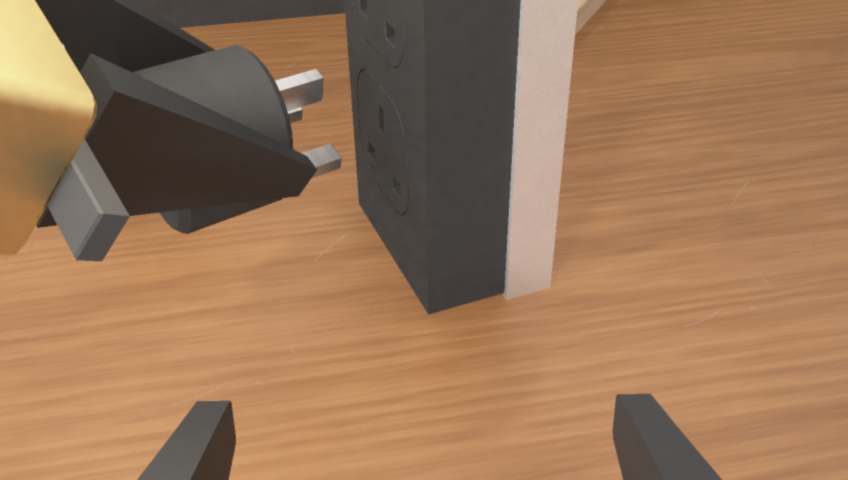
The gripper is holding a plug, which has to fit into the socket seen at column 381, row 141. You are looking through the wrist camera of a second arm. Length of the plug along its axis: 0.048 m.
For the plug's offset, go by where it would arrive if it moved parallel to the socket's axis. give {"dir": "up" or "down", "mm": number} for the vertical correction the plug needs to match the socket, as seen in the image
{"dir": "down", "mm": 13.9}
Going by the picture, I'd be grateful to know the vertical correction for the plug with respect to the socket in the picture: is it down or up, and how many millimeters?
Down, 13.9 mm
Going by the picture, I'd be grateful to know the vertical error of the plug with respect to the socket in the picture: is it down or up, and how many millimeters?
Up, 13.9 mm
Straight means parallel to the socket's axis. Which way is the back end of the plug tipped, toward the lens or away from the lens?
Toward the lens
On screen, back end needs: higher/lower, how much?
Higher, 6°
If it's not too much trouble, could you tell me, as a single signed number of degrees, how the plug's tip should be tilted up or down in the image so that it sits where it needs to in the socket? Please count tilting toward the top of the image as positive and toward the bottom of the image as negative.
-6°
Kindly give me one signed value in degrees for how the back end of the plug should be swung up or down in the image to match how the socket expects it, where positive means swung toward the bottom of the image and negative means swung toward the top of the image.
-6°
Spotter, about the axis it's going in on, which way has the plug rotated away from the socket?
Clockwise
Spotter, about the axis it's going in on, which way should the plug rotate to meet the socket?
Counterclockwise
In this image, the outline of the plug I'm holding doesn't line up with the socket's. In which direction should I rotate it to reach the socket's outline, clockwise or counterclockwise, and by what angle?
Counterclockwise, 16°.
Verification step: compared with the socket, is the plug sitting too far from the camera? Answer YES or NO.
NO
